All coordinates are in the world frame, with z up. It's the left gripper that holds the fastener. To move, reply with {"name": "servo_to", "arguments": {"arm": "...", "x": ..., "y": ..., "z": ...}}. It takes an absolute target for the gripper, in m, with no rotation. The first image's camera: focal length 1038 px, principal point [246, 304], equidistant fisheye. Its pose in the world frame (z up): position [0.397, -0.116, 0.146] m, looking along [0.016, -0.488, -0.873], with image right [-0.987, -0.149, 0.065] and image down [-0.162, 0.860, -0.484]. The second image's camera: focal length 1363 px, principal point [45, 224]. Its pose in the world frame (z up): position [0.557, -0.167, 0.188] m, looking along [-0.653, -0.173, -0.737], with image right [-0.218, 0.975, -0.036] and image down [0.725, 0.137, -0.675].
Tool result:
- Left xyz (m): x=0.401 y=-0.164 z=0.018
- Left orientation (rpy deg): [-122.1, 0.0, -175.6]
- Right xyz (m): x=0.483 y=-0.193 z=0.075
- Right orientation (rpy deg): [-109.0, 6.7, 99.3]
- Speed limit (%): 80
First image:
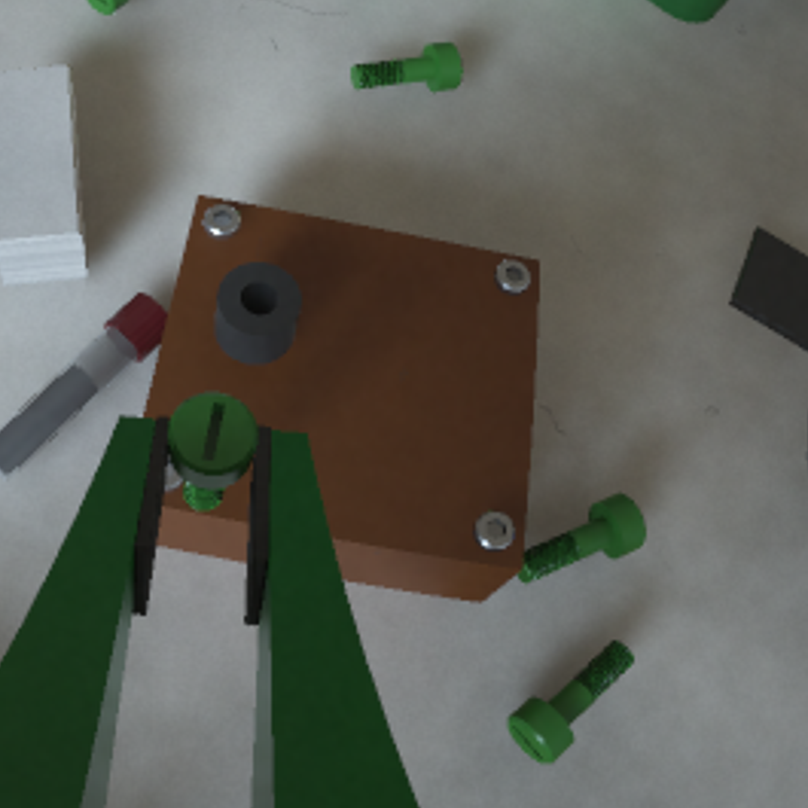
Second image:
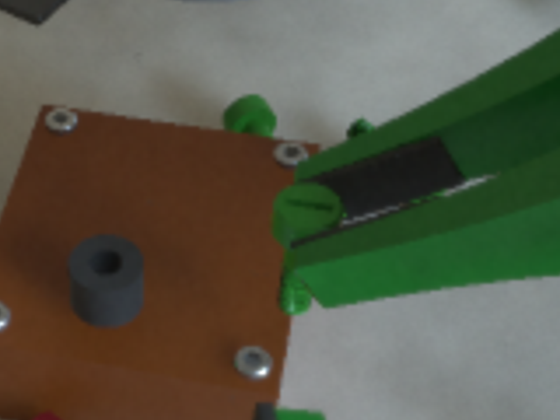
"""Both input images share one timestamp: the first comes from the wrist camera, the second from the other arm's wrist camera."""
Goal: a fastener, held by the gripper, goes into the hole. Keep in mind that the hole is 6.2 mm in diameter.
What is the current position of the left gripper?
x=0.401 y=-0.164 z=0.018
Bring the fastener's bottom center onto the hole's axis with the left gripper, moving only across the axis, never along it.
{"name": "servo_to", "arguments": {"arm": "left", "x": 0.398, "y": -0.198, "z": 0.018}}
